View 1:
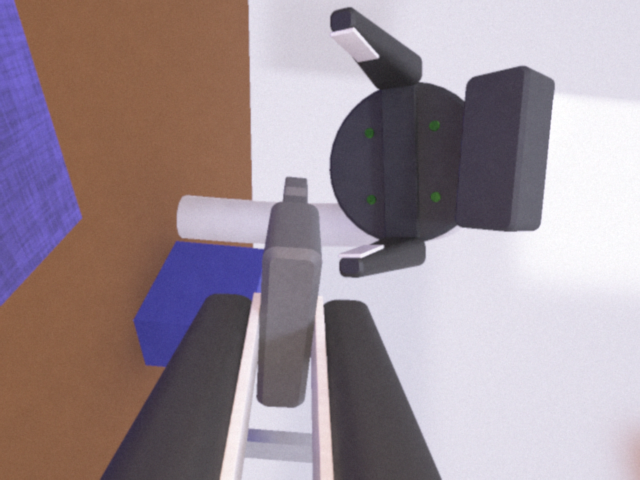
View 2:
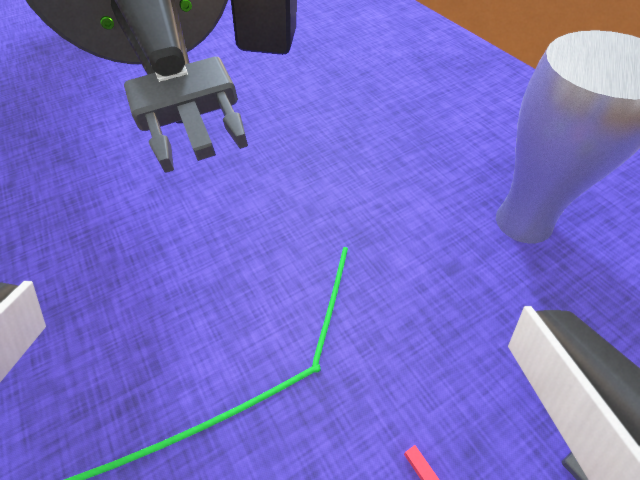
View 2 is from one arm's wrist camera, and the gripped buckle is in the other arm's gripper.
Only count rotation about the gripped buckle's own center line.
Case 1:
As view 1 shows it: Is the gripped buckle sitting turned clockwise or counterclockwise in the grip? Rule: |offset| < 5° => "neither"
neither
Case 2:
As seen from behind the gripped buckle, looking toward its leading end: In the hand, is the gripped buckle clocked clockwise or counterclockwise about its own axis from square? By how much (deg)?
1° clockwise
